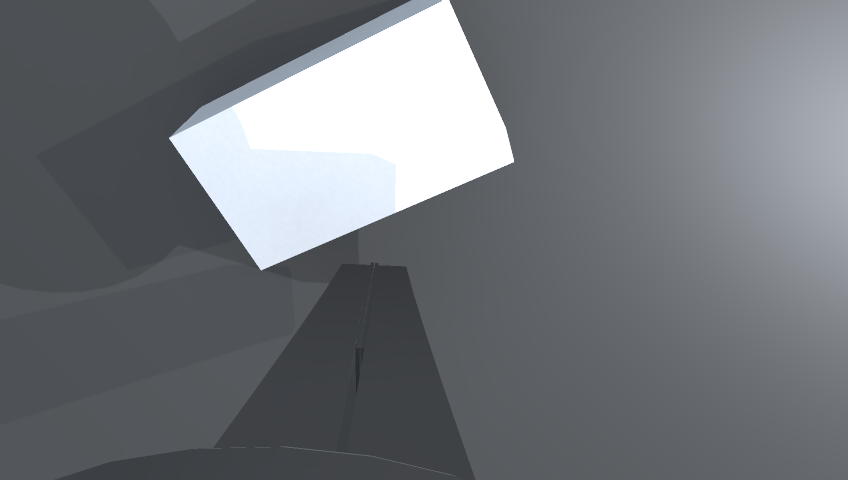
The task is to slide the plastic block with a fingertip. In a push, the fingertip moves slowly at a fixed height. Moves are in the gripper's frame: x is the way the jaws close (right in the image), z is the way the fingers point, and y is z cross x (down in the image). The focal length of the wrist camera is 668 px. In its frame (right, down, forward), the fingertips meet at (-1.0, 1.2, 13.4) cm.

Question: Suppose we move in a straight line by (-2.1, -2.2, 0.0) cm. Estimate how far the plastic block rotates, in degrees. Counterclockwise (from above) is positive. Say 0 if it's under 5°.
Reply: -38

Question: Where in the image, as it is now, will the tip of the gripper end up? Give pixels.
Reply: (258, 194)

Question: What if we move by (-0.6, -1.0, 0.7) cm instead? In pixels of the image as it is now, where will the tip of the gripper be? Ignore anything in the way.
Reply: (348, 236)

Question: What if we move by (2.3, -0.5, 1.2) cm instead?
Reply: (489, 252)
